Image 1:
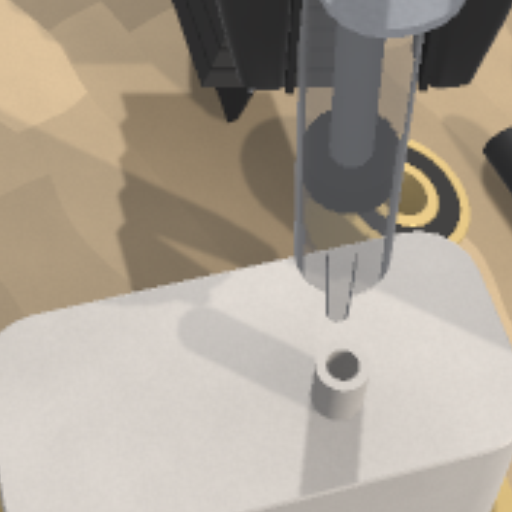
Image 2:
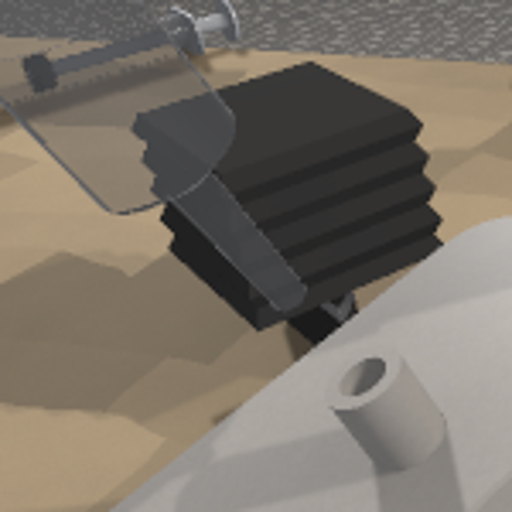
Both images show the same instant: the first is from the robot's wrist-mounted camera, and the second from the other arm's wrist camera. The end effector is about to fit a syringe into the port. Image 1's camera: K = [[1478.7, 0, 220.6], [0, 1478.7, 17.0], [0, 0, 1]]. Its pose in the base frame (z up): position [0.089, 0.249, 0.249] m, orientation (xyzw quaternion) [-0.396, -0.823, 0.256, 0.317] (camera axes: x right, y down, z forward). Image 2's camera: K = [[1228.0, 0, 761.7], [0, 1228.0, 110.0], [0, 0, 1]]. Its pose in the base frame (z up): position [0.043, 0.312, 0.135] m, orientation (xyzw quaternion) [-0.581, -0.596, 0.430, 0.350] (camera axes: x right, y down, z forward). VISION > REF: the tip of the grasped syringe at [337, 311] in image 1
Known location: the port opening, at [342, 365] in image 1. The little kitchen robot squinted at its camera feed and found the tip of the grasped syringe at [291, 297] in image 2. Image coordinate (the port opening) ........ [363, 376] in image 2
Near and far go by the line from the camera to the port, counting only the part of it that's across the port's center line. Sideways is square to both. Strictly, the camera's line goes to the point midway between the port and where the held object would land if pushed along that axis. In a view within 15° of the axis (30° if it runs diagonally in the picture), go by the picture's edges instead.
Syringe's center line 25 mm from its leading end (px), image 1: [343, 238]
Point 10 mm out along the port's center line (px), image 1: [348, 334]
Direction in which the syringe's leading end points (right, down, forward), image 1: [0.03, 0.57, 0.82]
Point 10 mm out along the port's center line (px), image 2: [314, 312]
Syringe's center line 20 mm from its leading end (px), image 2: [173, 164]
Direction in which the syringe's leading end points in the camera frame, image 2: [0.30, 0.71, 0.63]
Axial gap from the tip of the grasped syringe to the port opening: 11 mm
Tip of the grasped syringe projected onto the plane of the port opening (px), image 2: [343, 367]
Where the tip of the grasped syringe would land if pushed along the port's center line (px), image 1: [331, 345]

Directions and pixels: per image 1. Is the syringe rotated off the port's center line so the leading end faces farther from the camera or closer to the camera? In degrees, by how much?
6° farther

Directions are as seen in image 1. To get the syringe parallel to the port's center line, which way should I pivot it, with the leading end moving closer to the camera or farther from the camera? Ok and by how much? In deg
6° closer

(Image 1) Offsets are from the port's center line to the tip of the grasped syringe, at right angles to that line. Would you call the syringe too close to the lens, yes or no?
No

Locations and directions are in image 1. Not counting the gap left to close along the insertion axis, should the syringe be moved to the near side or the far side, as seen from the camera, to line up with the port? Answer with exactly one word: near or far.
near

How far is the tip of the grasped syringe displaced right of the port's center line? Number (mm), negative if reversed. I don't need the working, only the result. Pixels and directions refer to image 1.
-2

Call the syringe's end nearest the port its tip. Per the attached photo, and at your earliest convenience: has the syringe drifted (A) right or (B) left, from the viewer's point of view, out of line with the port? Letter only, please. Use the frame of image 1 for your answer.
B
